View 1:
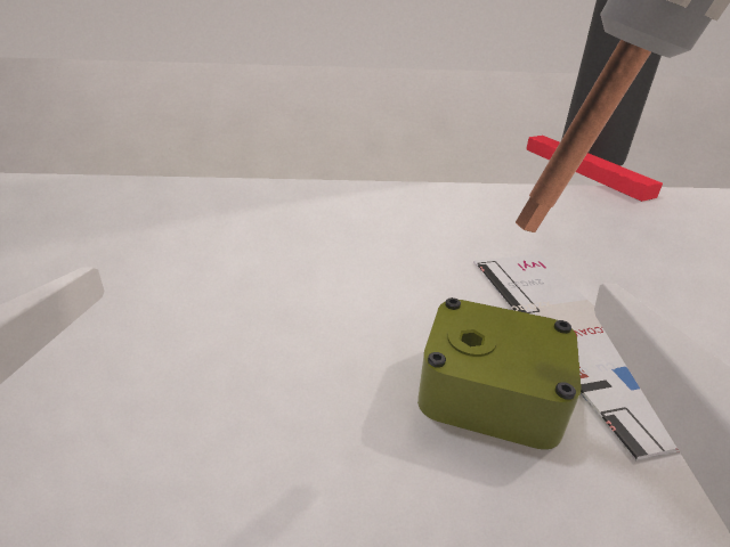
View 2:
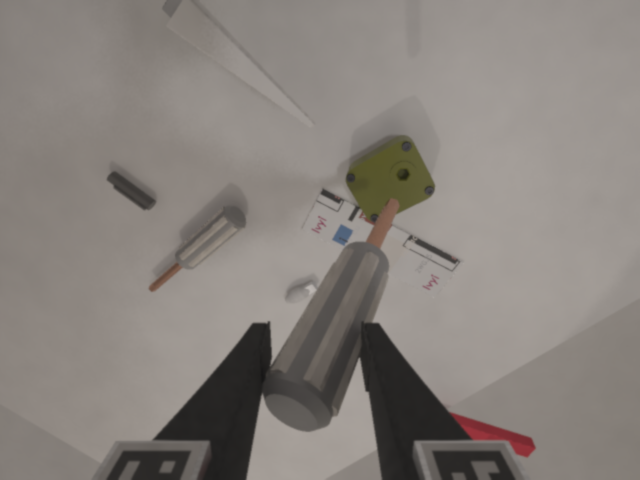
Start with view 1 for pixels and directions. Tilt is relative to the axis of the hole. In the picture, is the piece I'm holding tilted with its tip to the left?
Yes
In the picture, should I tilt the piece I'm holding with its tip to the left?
No
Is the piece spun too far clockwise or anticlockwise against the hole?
clockwise
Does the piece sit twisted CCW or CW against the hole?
It sits twisted 9° CW.
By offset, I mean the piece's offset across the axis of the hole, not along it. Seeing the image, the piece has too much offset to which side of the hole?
The right
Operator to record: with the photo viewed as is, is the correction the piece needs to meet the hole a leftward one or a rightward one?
Leftward
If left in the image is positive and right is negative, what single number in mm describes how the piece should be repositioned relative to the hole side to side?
+10 mm
